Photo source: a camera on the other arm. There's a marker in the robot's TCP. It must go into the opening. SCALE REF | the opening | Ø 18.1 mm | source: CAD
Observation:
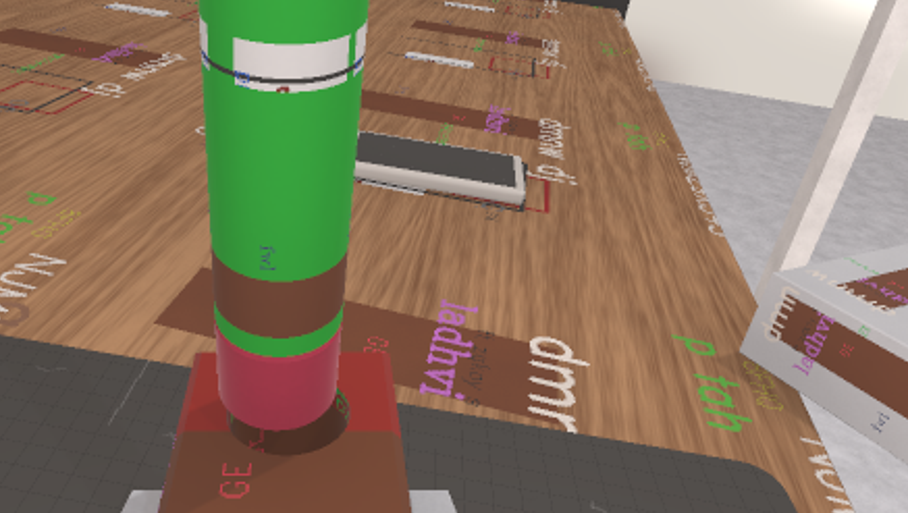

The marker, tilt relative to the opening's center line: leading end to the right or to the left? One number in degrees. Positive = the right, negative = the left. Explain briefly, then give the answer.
Leading end at (277, 387)
50 mm back along its center line: (283, 51)
If it were straight, that would be at (266, 25)
The difference has a component of 15.5 px to the right
At about 9.5 px/mm, that's 15.5 / 9.5 = 1.6 mm
Its rear end leans asin(1.6 / 50) = 2° that way, so its leading end points to the left
So: -2

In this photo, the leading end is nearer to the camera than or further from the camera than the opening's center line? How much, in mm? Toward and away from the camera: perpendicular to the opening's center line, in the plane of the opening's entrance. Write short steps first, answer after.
Leading end at (277, 387), opening at (288, 411)
Gap along the axis ≈ 6.0 mm
Pushed straight in, it lands at (278, 421)
Its miss has a component of 9.4 px nearer to the camera
Scale that way ≈ 4.64 px/mm
Offset = 9.4 / 4.64 = 2.0 mm
So: Nearer, 2.0 mm

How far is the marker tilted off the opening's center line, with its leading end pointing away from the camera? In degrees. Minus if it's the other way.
10

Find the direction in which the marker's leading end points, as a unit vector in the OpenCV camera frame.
[-0.04, 0.80, 0.60]

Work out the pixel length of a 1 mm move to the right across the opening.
6.9
